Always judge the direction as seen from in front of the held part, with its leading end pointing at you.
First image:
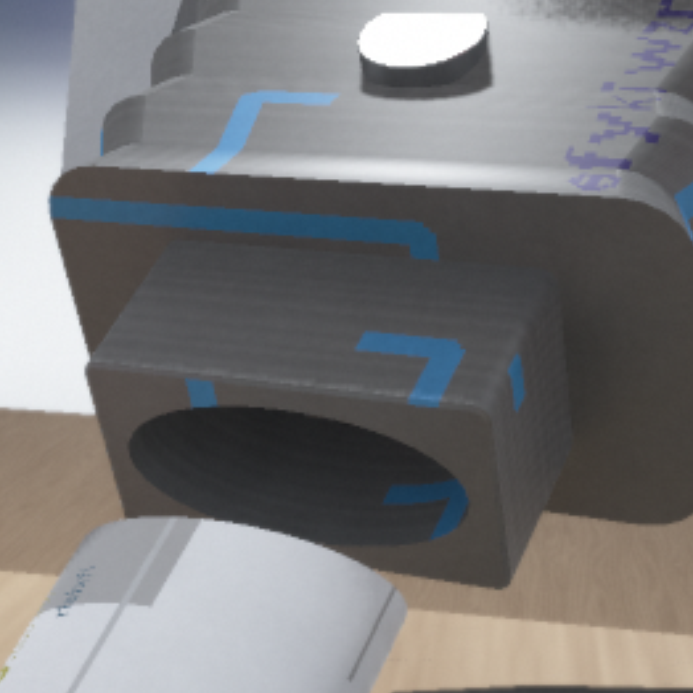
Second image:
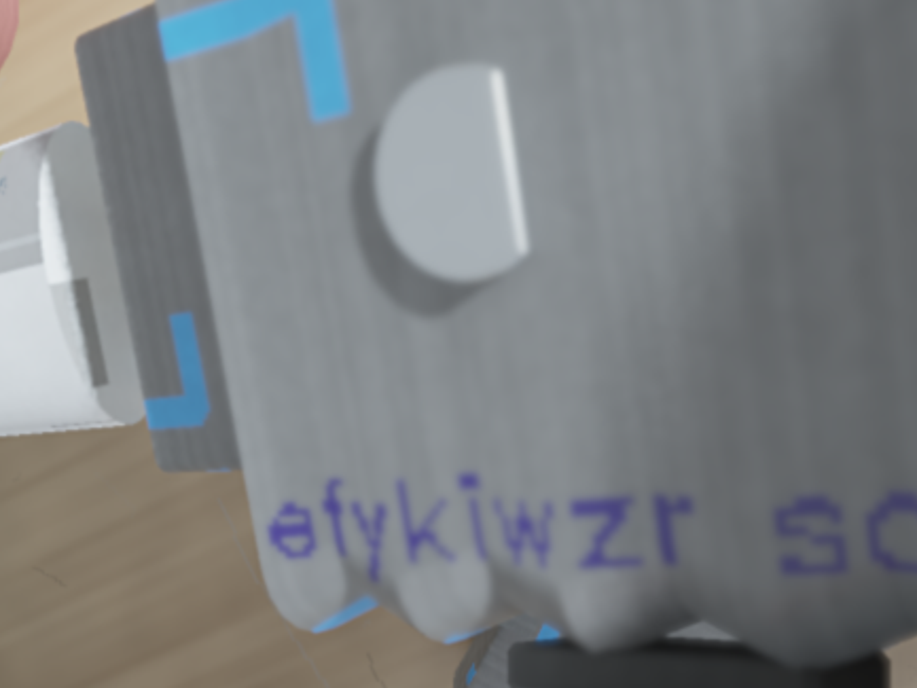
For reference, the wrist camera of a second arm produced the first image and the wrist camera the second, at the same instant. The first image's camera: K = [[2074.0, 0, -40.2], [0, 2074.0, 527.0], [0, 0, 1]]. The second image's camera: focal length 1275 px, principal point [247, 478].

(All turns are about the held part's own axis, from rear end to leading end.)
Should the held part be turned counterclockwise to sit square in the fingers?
Yes
